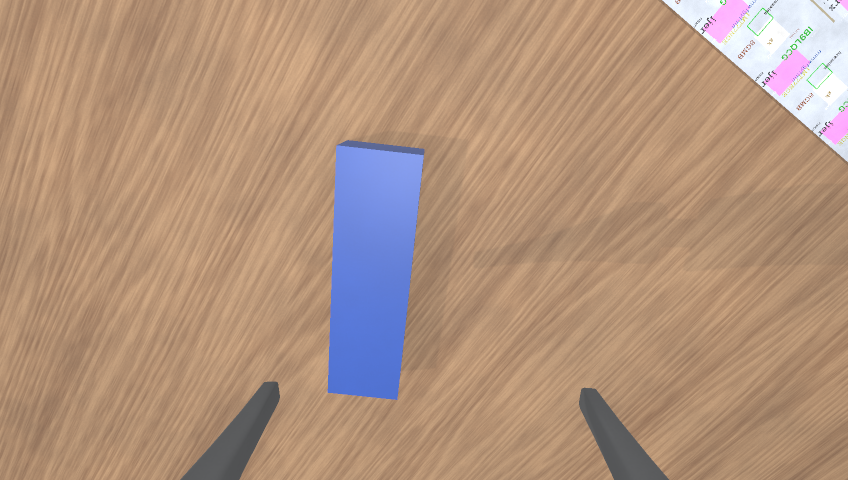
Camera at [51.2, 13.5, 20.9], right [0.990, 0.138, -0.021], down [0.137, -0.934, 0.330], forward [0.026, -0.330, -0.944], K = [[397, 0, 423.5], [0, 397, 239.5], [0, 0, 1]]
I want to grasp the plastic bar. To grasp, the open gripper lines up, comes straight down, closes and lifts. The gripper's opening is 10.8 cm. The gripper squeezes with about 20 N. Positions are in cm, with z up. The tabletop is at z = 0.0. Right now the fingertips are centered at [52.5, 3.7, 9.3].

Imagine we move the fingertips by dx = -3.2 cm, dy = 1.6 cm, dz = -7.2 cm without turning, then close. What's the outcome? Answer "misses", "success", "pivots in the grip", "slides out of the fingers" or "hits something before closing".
success

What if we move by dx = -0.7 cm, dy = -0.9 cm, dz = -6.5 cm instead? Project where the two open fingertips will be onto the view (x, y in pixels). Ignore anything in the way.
[311, 317] and [519, 321]

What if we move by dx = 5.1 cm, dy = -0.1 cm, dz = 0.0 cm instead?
[417, 410] and [717, 416]

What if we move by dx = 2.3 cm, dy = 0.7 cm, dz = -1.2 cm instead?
[349, 361] and [631, 366]

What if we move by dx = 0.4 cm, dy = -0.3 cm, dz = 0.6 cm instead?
[282, 409] and [593, 416]

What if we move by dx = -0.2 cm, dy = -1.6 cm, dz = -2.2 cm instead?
[291, 384] and [546, 390]

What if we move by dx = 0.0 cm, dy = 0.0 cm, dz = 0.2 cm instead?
[277, 394] and [581, 400]

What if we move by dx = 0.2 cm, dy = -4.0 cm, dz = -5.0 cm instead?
[316, 388] and [527, 392]

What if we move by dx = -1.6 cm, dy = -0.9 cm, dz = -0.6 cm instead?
[243, 393] and [526, 399]
